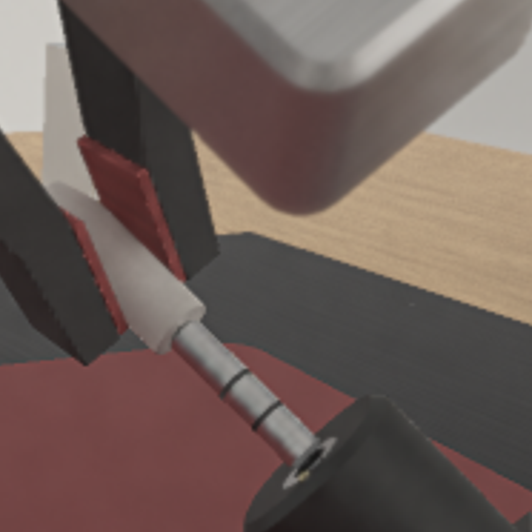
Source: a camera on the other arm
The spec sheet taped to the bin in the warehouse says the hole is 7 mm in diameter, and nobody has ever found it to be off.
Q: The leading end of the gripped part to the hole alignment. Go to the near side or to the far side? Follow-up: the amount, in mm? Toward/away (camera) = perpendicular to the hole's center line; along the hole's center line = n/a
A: Can't tell exactly from this view: probably between 3.0 mm to the near side and 9.0 mm to the far side. I'd look again from closer, or from another side.

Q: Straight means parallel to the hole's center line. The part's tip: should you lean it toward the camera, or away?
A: away

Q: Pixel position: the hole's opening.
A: (309, 462)

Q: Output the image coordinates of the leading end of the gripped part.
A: (309, 458)

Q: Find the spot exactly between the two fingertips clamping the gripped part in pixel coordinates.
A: (124, 289)

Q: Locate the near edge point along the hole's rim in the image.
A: (312, 465)

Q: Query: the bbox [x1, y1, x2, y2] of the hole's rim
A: [293, 447, 325, 478]

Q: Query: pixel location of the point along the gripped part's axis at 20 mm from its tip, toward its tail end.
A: (222, 372)

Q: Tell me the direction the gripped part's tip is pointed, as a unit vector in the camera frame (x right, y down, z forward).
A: [0.67, 0.71, -0.19]

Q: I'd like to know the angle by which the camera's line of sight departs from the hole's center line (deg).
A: 80

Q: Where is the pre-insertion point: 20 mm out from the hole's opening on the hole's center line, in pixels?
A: (222, 374)

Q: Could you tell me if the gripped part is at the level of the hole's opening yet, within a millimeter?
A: Yes

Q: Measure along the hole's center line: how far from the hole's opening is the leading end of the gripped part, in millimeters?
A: 0.8 mm

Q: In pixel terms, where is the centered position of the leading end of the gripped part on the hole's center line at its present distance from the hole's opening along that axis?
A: (306, 459)

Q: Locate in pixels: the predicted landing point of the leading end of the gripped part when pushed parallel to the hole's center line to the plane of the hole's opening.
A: (312, 461)

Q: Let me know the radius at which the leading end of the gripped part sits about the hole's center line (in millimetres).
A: 1.4
